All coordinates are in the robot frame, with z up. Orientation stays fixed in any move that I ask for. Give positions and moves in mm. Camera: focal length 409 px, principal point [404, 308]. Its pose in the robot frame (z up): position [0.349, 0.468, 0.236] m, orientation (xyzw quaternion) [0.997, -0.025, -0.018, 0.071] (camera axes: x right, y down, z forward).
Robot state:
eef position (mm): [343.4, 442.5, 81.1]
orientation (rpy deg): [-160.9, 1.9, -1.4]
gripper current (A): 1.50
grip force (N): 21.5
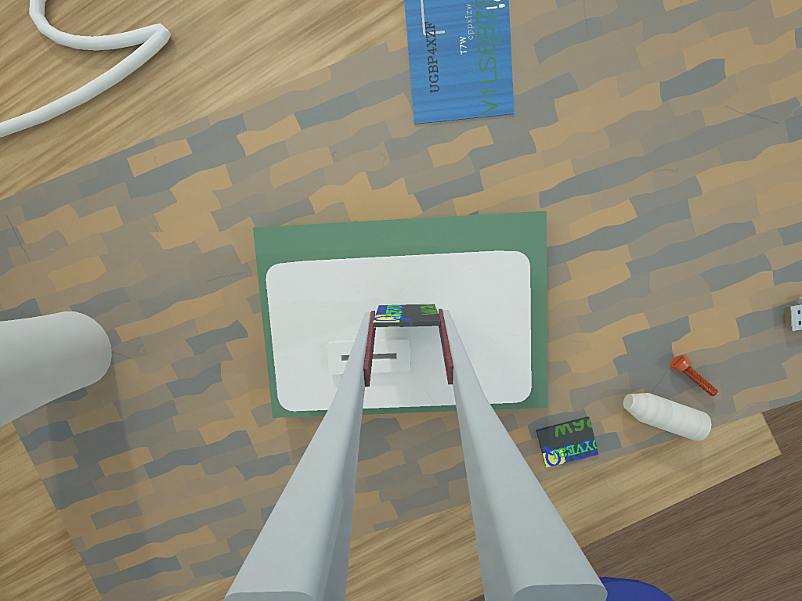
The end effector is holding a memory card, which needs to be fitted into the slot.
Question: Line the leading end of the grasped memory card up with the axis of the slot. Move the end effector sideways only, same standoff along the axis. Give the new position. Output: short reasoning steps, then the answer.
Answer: Now at [343.4, 442.5, 81.1]
Move by [-17.9, -21.7, 0.0]
x: 343.4 - 17.9 = 325.5
y: 442.5 - 21.7 = 420.8
z: 81.1 + 0.0 = 81.1
Final answer: [325.5, 420.8, 81.1]
